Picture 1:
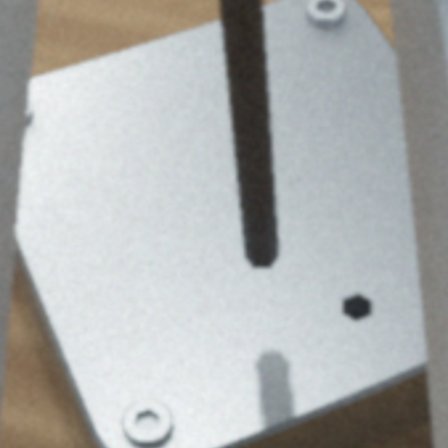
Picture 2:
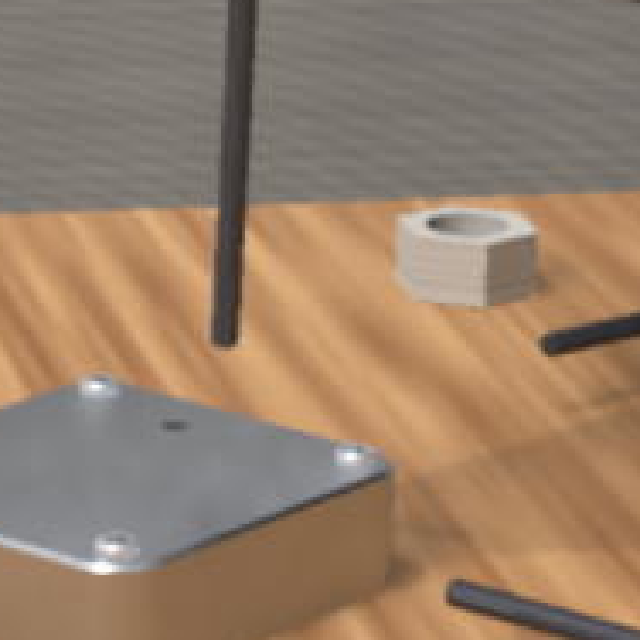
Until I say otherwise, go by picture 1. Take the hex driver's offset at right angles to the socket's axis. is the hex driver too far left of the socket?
yes
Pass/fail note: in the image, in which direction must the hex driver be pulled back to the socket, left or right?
Right
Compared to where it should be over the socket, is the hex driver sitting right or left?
left
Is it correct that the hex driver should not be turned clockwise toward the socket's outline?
Yes
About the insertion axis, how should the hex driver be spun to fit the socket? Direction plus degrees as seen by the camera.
CCW 23°
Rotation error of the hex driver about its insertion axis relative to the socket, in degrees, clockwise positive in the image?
+23
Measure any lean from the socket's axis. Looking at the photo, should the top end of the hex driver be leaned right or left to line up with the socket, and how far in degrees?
Right, 2°
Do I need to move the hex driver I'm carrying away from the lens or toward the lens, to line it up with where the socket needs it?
I need to move it away from the lens.
